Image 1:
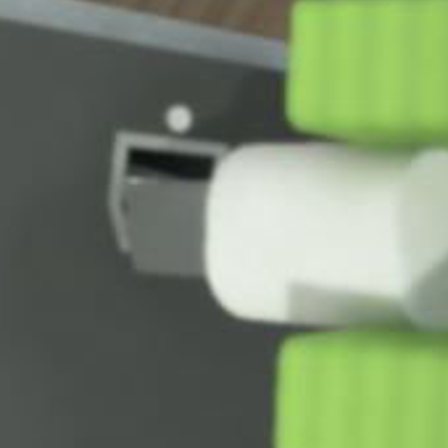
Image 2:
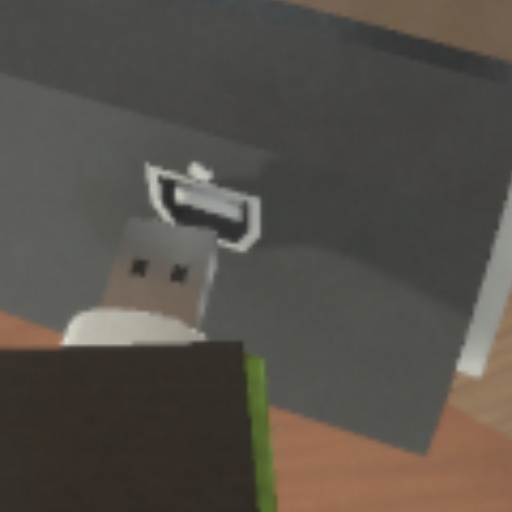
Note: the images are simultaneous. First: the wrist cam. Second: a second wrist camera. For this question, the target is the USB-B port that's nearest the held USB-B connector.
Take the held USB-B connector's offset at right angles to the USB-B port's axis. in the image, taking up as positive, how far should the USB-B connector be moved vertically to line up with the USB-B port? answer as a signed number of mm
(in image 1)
+2.8 mm

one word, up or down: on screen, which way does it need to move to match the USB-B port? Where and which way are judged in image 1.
up

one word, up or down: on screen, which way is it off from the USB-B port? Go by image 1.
down

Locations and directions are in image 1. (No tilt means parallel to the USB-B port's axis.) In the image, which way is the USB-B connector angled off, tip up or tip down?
Tip down

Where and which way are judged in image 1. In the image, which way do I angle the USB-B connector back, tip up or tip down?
Tip up

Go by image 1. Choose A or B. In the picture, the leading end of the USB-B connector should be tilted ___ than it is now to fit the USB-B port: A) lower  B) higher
B

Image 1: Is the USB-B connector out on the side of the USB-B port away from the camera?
No

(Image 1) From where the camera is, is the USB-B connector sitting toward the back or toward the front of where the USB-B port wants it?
front

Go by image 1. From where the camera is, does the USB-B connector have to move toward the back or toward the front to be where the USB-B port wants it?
back

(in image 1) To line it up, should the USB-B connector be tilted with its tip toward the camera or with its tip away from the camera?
Tilt it 8° with its tip away from the camera.
